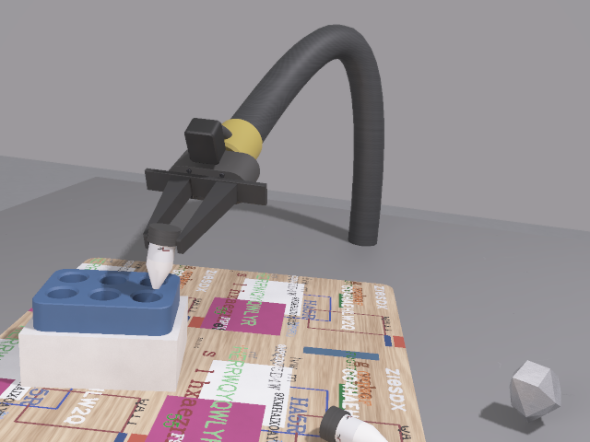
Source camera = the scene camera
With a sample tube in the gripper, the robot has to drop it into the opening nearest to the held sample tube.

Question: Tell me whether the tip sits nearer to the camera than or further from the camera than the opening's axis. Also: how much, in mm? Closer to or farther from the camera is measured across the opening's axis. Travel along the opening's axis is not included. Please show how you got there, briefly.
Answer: Tip at [155, 288], opening at [146, 295]
Gap along the axis ≈ 8.6 mm
Pushed straight in, it lands at [155, 297]
Its miss has a component of 1.6 px nearer to the camera
Scale that way ≈ 0.45 px/mm
Offset = 1.6 / 0.45 = 3.6 mm
So: 3.6 mm nearer
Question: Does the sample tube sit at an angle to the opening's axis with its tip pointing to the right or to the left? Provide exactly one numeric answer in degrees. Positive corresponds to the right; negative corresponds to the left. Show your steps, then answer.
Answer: Tip at [155, 288]
50 mm back along its center line: [164, 232]
If it were straight, that would be at [156, 233]
The difference has a component of 7.9 px to the right
At about 1.21 px/mm, that's 7.9 / 1.21 = 6.5 mm
Its back end leans asin(6.5 / 50) = 7° that way, so its tip points to the left
So: -7
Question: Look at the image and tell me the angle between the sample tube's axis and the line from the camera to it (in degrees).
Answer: 71
